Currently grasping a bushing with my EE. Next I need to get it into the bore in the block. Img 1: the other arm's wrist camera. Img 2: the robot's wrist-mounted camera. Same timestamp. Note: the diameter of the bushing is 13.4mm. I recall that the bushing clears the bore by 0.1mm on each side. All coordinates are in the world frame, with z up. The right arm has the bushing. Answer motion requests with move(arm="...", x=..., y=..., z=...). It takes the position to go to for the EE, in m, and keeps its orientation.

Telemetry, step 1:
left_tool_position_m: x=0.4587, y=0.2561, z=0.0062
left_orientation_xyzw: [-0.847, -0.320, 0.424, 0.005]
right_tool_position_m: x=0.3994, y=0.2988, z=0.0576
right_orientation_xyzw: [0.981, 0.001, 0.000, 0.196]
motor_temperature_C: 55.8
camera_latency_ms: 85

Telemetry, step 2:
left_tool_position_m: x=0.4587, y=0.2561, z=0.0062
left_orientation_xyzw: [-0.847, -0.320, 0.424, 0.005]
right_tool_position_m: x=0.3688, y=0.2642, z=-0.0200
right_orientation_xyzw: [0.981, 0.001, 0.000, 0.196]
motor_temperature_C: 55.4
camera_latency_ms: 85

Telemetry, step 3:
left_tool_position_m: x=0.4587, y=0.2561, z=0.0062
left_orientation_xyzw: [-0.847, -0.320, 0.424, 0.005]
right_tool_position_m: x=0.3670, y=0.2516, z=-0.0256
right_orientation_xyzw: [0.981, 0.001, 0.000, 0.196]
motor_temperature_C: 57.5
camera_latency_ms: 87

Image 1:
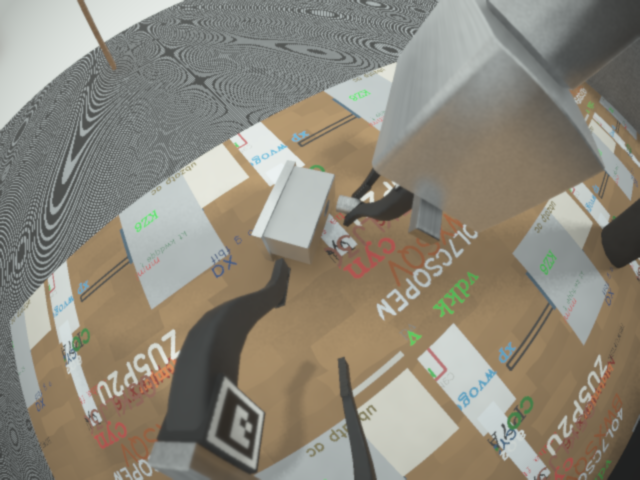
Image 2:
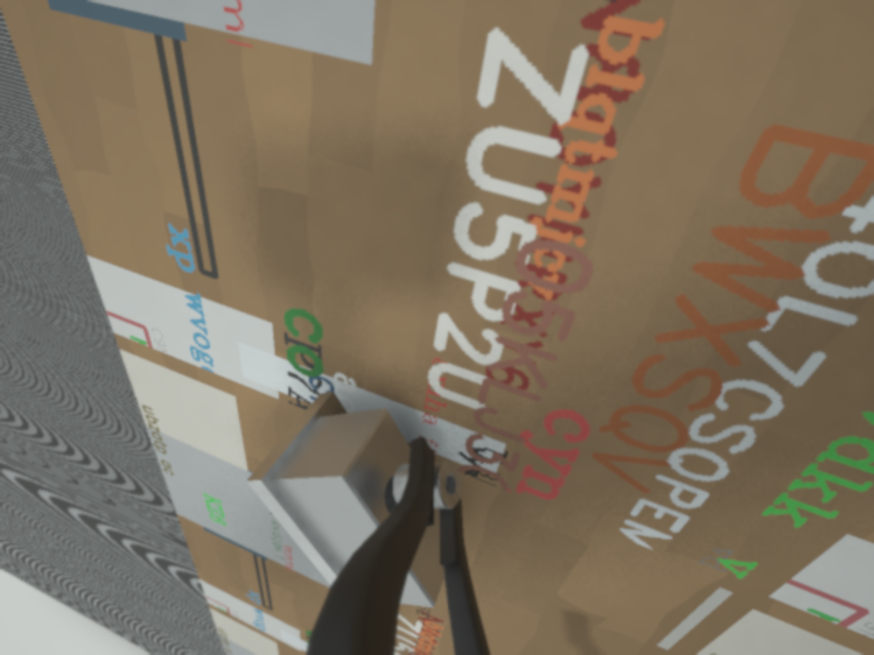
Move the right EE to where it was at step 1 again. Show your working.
Now at x=0.3670, y=0.2516, z=-0.0256
Move by x=0.0324, y=0.0472, z=0.0832
x: 0.3670 + 0.0324 = 0.3994
y: 0.2516 + 0.0472 = 0.2988
z: -0.0256 + 0.0832 = 0.0576
=> move(arm="right", x=0.3994, y=0.2988, z=0.0576)
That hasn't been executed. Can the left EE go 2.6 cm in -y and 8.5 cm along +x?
move(arm="left", x=0.5437, y=0.2301, z=0.0062)
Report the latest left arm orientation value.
[-0.847, -0.320, 0.424, 0.005]
